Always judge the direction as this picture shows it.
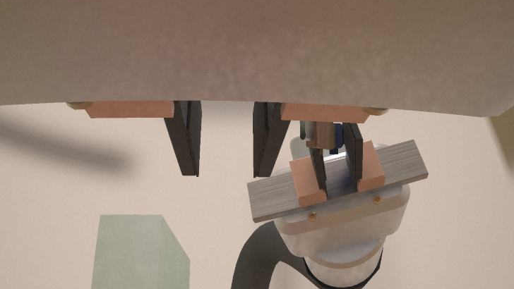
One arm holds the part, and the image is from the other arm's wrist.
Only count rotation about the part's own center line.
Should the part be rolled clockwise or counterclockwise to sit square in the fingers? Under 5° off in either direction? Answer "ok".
counterclockwise
